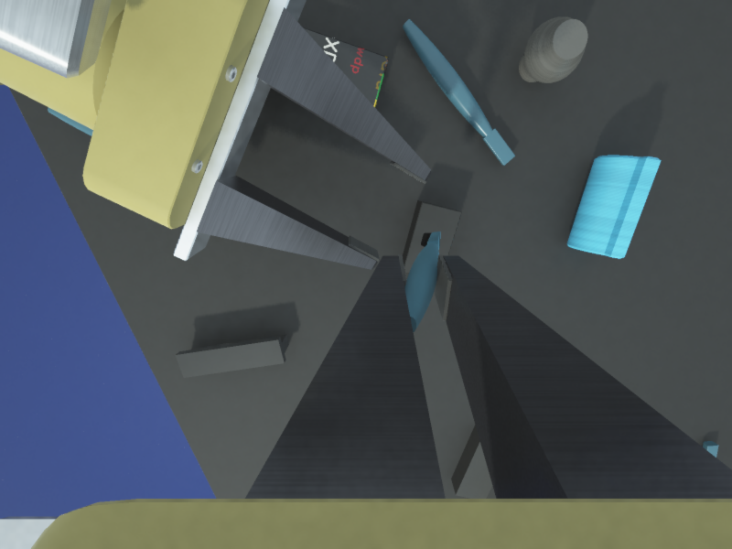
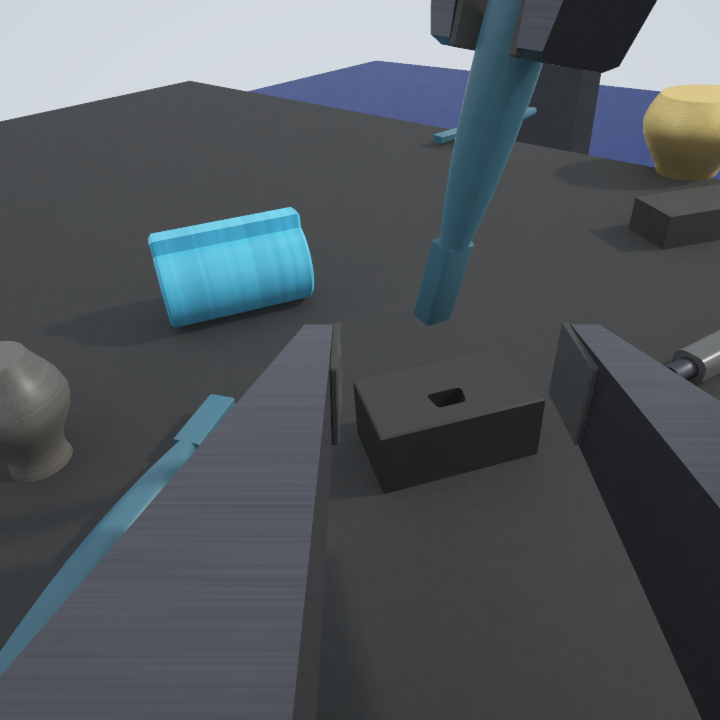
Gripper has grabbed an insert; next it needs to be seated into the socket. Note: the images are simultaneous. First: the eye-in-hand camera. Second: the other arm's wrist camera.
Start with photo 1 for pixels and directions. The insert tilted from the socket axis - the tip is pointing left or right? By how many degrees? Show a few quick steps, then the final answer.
Tip at (435, 239)
50 mm back along its center line: (424, 271)
If it were straight, that would be at (464, 263)
The difference has a component of 38.1 px left
At about 2.95 px/mm, that's 38.1 / 2.95 = 12.9 mm
Its rear end leans asin(12.9 / 50) = 15° that way, so its tip points right
=> right, 15°
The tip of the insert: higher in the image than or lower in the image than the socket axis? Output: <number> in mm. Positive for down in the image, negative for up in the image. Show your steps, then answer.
Tip at (435, 239), socket at (426, 240)
Gap along the axis ≈ 24.3 mm
Pushed straight in, it lands at (427, 231)
Its miss has a component of 8.2 px up in the image
Scale that way ≈ 1.79 px/mm
Offset = 8.2 / 1.79 = 4.6 mm
=> -4.6
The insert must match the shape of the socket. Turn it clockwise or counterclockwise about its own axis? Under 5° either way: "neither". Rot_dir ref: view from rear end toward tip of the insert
clockwise
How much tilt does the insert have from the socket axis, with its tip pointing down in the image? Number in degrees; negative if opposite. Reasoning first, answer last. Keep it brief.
Tip at (435, 239)
50 mm back along its center line: (424, 271)
If it were straight, that would be at (464, 263)
The difference has a component of 9.5 px down in the image
At about 2.86 px/mm, that's 9.5 / 2.86 = 3.3 mm
Its rear end leans asin(3.3 / 50) = 4° that way, so its tip points up in the image
=> -4
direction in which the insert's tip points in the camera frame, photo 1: [0.25, -0.33, 0.91]
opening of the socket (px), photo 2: (447, 397)
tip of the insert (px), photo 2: (433, 316)
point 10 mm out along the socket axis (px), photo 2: (448, 363)
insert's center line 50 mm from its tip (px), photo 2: (503, 74)
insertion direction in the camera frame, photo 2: [0.06, 0.81, 0.58]
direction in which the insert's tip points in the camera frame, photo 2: [-0.13, 0.68, 0.72]
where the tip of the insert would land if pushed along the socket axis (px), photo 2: (432, 404)
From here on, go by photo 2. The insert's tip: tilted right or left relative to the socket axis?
left
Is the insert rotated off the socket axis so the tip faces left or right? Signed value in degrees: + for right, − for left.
-12
